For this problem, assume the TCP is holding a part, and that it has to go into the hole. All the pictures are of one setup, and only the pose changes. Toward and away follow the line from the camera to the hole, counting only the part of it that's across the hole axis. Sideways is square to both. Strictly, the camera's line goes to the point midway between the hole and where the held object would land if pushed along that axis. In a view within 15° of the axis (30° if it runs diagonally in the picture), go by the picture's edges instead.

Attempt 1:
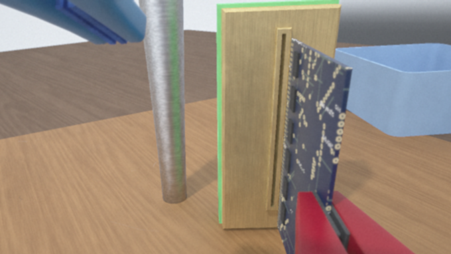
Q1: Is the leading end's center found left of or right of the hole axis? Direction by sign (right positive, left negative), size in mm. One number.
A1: 0.0
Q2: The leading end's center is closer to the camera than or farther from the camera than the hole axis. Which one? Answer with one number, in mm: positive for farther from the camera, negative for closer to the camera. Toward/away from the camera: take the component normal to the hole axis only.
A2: 0.0
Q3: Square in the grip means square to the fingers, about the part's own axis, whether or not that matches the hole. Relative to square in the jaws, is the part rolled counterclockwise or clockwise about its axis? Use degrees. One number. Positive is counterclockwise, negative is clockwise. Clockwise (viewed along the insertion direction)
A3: 0.0

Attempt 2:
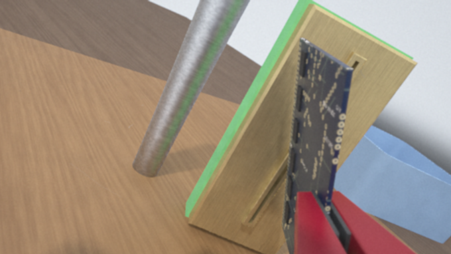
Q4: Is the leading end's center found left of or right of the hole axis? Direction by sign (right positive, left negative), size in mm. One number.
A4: -0.6
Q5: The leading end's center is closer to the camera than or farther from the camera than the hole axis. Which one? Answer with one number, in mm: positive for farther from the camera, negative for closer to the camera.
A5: -6.9
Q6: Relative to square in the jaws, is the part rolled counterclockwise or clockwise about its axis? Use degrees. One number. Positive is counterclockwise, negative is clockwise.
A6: -0.5

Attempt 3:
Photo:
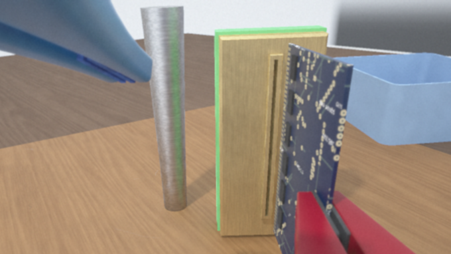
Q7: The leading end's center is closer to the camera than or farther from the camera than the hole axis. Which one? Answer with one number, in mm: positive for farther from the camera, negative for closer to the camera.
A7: -10.4
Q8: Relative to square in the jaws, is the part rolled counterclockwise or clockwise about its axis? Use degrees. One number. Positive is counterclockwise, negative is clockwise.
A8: -1.0
